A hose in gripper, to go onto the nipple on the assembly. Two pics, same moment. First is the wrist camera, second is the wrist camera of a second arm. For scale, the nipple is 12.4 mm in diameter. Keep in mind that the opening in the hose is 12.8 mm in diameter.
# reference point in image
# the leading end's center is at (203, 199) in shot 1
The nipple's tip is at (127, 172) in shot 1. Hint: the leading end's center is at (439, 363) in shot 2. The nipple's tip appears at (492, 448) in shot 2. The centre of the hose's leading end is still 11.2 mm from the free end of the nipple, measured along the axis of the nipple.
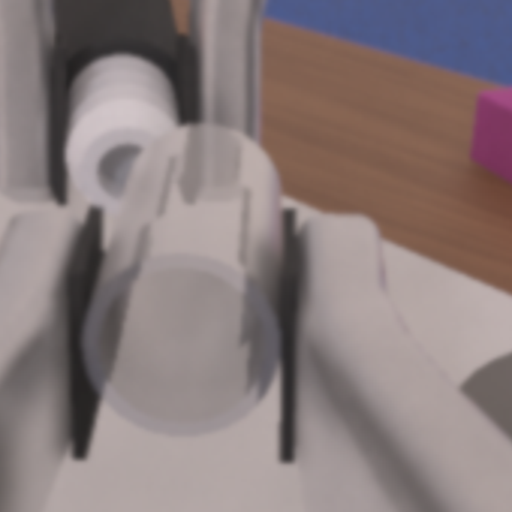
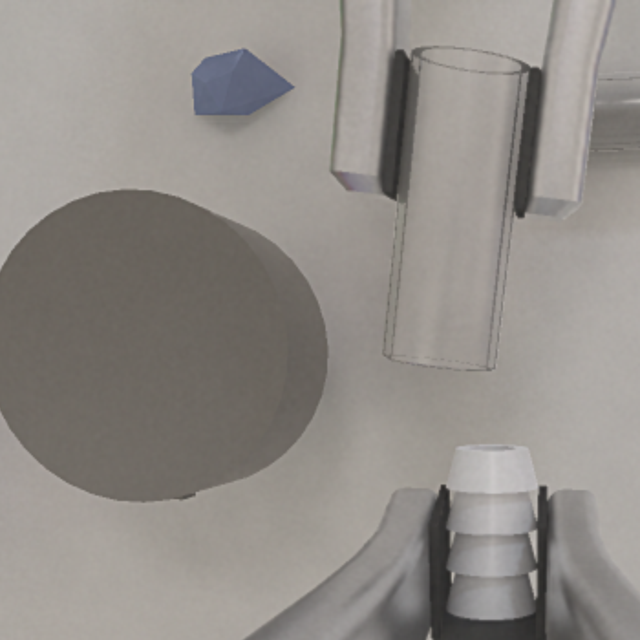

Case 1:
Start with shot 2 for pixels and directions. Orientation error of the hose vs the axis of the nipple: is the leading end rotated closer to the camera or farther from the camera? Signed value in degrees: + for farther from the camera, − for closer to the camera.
+3
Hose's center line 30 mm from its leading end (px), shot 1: (187, 310)
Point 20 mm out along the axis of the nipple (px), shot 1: (134, 244)
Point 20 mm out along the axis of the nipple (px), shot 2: (492, 296)
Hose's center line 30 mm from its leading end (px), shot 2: (464, 126)
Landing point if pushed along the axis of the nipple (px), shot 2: (439, 448)
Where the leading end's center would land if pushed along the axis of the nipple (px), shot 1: (195, 161)
